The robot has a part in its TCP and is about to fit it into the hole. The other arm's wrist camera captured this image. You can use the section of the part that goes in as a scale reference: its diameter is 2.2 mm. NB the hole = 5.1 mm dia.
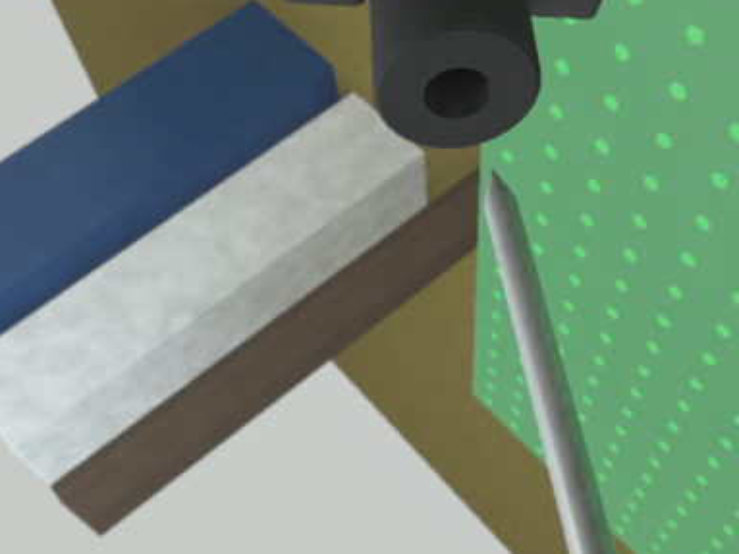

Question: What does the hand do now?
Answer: Tilt the part's tail end 5° left and 6° away from the camera, pivoting on its tip. Move the part 2 mm left and 1 mm away from the camera. Then push it straight in.
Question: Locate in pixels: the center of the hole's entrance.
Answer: (457, 93)
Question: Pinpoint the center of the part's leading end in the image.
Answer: (492, 170)
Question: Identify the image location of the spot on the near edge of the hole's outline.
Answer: (453, 68)
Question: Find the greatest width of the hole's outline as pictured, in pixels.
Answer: 69 px
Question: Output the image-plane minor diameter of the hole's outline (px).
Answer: 50 px
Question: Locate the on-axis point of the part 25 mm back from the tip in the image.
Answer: (577, 494)
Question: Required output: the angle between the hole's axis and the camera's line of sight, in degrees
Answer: 44°
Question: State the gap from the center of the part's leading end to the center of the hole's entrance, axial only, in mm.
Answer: 9 mm
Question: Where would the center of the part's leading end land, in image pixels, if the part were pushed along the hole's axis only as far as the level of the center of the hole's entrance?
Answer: (479, 77)
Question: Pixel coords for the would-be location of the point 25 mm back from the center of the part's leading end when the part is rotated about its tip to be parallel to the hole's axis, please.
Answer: (539, 520)
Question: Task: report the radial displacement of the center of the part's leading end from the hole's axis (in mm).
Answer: 2 mm
